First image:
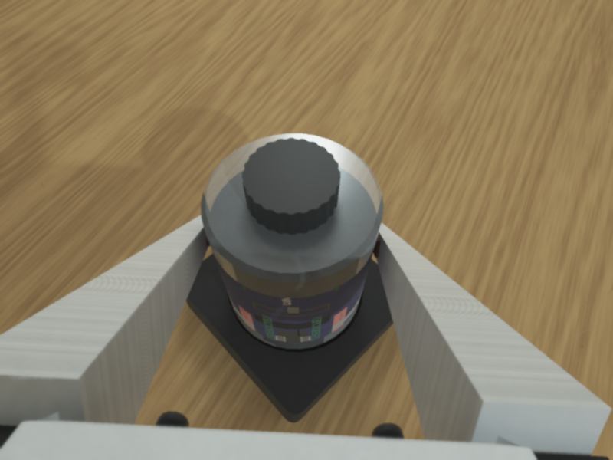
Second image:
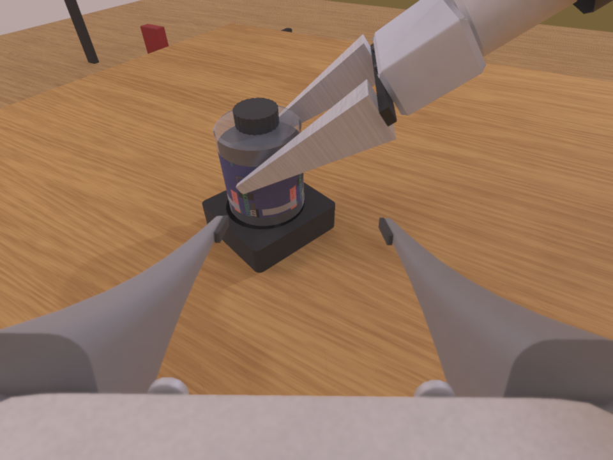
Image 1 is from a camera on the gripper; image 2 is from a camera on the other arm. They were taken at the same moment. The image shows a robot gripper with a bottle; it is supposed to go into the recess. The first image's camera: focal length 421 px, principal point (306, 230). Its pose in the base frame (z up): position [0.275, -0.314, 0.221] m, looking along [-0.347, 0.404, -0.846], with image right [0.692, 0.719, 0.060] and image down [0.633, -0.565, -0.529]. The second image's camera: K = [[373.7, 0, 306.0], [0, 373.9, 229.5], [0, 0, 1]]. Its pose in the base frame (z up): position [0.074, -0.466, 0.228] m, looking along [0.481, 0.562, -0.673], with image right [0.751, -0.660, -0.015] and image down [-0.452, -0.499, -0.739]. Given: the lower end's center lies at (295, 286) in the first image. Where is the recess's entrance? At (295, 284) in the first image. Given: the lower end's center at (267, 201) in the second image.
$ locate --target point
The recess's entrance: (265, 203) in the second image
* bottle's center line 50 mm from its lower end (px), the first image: (293, 233)
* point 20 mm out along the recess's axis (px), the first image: (297, 266)
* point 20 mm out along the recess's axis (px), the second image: (263, 184)
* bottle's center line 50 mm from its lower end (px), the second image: (261, 152)
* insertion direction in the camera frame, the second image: [0.01, 0.74, 0.67]
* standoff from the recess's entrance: 0.0018 m
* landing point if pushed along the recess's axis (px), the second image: (267, 203)
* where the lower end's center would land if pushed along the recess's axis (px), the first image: (295, 287)

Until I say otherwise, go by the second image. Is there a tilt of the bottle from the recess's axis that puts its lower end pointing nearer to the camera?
no
